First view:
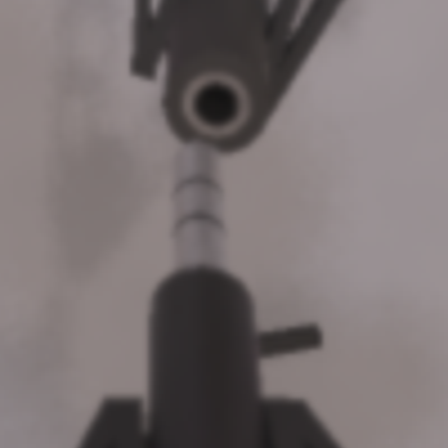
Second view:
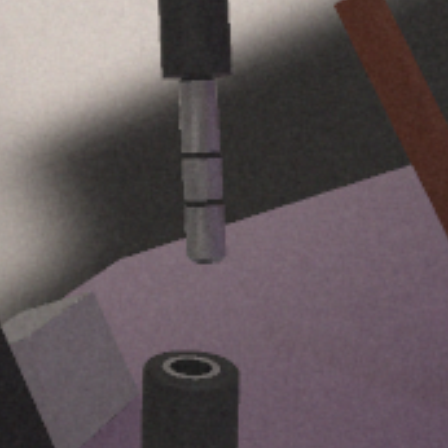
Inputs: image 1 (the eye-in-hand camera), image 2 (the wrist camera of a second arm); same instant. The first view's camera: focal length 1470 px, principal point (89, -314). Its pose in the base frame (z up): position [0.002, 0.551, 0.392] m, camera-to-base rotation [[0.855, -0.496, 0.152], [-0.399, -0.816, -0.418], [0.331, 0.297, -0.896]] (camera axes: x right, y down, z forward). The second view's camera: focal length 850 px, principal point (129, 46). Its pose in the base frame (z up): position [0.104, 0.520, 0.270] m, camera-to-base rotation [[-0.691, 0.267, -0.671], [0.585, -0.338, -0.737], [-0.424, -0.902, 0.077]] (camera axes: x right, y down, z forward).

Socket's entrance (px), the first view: (216, 104)
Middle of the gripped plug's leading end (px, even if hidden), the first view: (196, 159)
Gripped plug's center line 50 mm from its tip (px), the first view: (206, 446)
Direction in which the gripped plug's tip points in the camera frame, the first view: [0.05, -0.25, 0.97]
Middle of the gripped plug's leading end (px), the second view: (207, 261)
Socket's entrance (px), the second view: (191, 367)
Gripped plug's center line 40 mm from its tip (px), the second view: (193, 16)
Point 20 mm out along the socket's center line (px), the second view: (194, 242)
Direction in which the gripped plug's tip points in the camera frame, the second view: [0.04, 0.99, -0.12]
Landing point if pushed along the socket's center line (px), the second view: (204, 364)
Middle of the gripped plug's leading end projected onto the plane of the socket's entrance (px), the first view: (198, 109)
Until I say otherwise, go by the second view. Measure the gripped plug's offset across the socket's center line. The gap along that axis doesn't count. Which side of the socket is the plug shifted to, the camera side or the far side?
The far side, 1.7 mm.
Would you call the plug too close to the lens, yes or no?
No
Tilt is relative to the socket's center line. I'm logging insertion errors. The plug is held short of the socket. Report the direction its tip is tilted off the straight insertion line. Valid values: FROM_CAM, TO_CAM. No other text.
TO_CAM
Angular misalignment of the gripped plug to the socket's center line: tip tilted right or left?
Right
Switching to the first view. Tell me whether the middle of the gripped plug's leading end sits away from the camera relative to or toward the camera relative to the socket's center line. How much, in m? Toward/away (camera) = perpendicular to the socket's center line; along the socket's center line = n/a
Away, 0.0009 m
